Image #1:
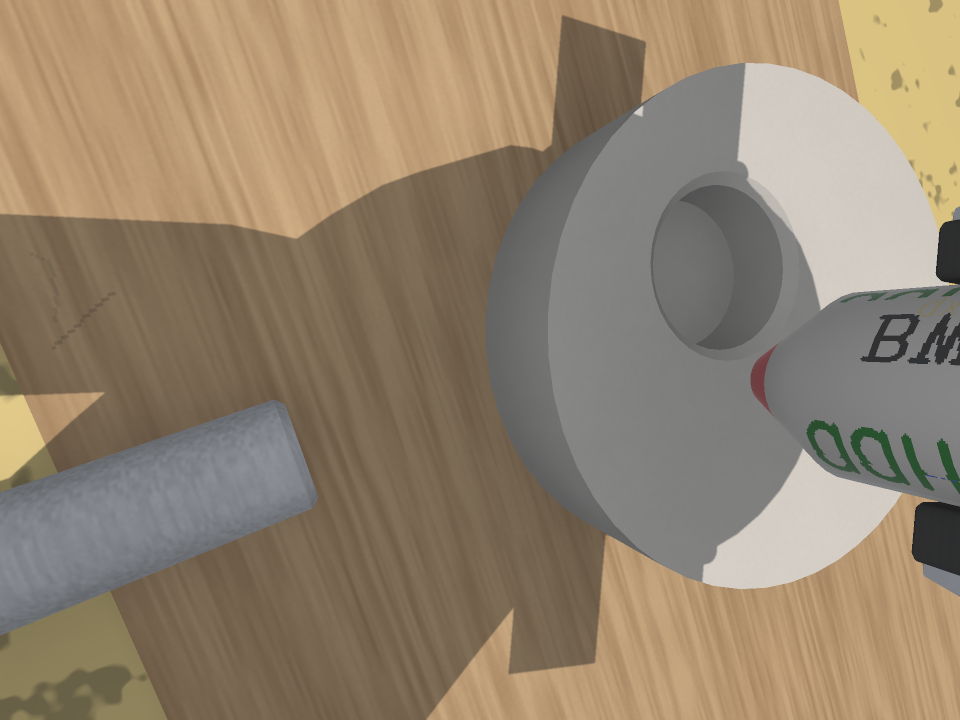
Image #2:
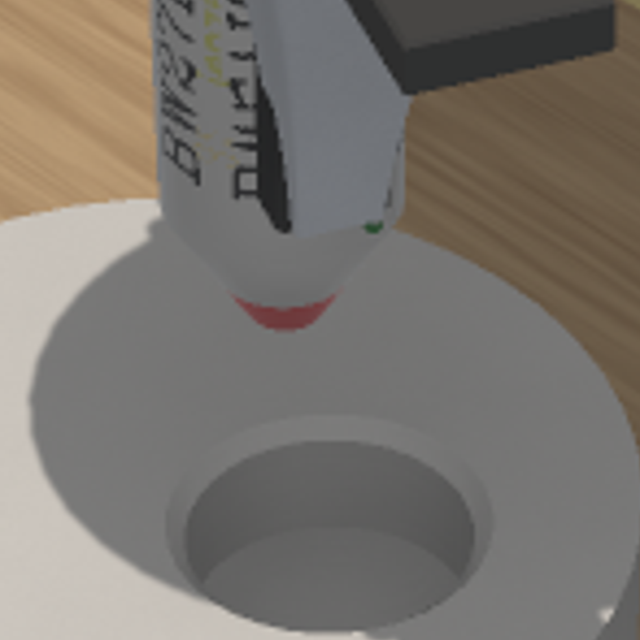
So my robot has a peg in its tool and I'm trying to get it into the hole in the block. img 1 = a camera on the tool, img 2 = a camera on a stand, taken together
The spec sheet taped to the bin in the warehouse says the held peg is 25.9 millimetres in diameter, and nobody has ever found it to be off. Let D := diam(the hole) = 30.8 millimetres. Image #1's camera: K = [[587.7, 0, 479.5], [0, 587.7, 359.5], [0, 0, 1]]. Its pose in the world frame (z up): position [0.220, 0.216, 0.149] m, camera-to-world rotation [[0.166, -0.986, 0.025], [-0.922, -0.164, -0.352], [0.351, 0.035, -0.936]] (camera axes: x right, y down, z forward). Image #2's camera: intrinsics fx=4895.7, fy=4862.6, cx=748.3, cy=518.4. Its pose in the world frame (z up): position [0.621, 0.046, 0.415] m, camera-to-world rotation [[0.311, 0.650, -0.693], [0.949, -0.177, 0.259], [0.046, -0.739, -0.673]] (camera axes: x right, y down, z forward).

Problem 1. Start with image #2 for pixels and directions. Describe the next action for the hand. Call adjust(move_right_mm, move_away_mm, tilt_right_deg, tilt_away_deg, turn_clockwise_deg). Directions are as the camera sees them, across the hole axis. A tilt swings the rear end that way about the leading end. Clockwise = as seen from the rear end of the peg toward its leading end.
adjust(4.3, -19.7, 0, 0, 0)
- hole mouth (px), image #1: (729,266)
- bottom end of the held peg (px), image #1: (770,378)
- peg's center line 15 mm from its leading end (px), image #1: (858,385)
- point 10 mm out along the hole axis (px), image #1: (773,260)
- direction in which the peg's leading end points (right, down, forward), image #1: [-0.35, -0.04, 0.94]
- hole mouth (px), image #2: (329,521)
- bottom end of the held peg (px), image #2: (285,305)
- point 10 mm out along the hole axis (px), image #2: (328,451)
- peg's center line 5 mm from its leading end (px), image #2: (284,269)
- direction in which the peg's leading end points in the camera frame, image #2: [-0.05, 0.74, 0.67]
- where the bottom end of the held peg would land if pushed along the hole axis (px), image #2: (287,401)
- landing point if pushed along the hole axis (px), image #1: (710,374)

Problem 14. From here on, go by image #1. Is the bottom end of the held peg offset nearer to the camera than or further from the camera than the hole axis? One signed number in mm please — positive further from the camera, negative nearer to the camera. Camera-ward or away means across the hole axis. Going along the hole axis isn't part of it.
-4.8

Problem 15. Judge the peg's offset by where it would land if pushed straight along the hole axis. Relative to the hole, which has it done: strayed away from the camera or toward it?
toward
